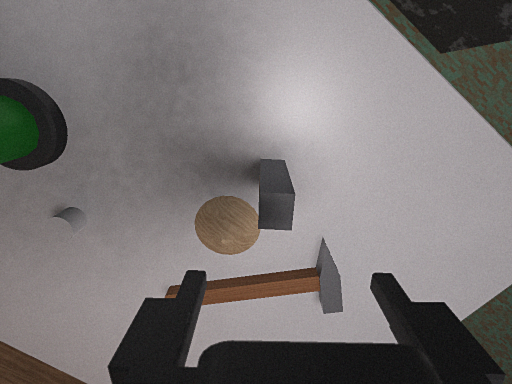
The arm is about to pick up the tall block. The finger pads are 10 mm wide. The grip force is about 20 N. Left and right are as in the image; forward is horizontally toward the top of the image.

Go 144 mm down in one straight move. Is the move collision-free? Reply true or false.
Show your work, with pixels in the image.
Path of the gripper's tip: (288, 278) to (275, 183)
Height above the table: 181 mm to 37 mm
After 132 mm, the body of the gripper hits the tall block at (259, 200).
Answer: false
